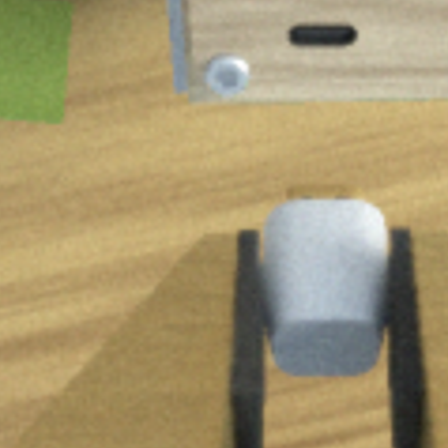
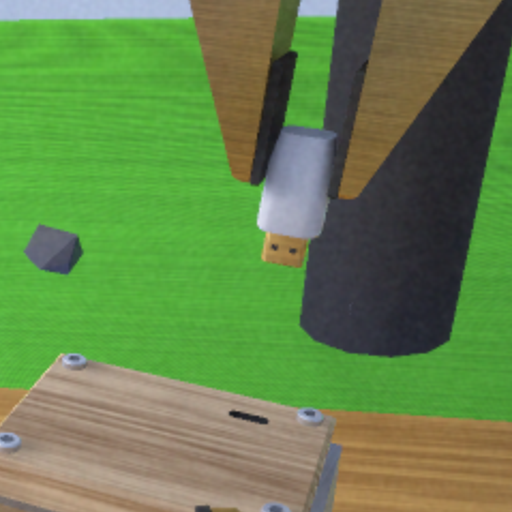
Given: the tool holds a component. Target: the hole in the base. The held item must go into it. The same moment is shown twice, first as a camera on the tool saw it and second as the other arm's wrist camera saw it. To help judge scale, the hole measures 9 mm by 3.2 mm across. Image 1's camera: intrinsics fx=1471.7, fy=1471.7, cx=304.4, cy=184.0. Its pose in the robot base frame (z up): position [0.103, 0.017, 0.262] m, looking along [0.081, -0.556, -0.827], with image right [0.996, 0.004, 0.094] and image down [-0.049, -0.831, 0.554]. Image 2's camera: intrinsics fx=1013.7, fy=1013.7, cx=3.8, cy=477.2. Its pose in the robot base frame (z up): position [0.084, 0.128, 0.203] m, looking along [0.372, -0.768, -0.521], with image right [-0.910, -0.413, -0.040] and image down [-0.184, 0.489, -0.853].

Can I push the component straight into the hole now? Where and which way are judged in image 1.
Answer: Yes. It's lined up and straight, so guide it straight in.

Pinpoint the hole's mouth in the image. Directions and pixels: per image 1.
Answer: [322, 35]

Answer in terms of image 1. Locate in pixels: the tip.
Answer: [324, 193]

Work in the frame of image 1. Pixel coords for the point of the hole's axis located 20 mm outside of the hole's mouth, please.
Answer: [323, 116]

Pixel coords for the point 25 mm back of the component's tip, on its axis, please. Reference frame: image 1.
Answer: [325, 343]

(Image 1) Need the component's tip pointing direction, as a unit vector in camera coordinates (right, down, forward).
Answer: [0.01, -0.56, 0.83]

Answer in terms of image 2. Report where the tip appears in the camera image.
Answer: [281, 263]

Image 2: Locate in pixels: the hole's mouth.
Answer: [248, 417]

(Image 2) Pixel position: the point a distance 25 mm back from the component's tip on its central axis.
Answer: [308, 136]

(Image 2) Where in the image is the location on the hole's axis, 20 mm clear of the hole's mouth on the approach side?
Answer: [266, 334]

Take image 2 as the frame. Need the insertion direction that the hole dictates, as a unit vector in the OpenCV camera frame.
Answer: [-0.05, 0.83, 0.55]

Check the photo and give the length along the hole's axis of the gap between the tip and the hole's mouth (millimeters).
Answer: 36 mm

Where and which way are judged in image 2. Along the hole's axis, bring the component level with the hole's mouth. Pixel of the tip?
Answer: [248, 417]

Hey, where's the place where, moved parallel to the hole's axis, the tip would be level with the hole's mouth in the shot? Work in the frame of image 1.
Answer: [322, 35]

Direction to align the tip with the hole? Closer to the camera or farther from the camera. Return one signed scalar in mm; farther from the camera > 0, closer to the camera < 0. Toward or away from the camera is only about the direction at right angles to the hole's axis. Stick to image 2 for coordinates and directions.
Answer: 0

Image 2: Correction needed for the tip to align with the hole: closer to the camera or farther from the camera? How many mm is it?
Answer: 0 mm
